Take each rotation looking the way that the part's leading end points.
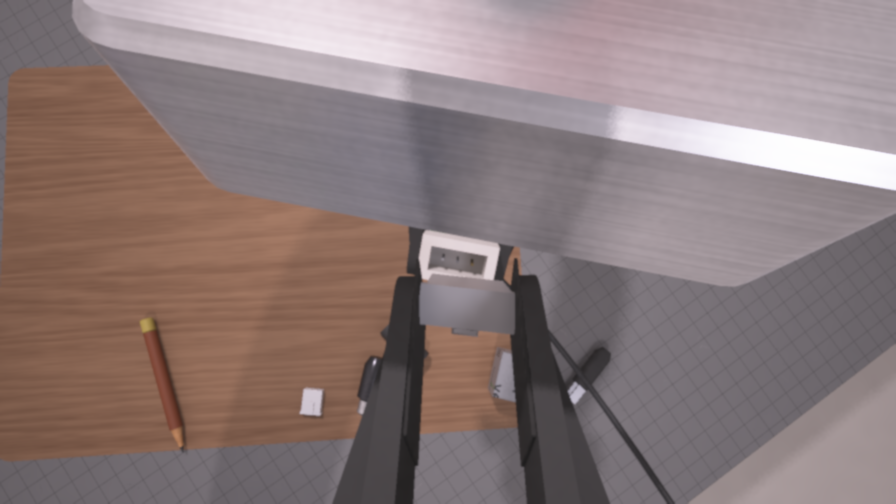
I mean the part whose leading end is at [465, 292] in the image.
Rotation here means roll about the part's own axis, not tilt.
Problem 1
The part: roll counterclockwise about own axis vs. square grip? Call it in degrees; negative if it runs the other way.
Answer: -7
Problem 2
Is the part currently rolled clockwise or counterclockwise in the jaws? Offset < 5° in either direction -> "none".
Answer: clockwise
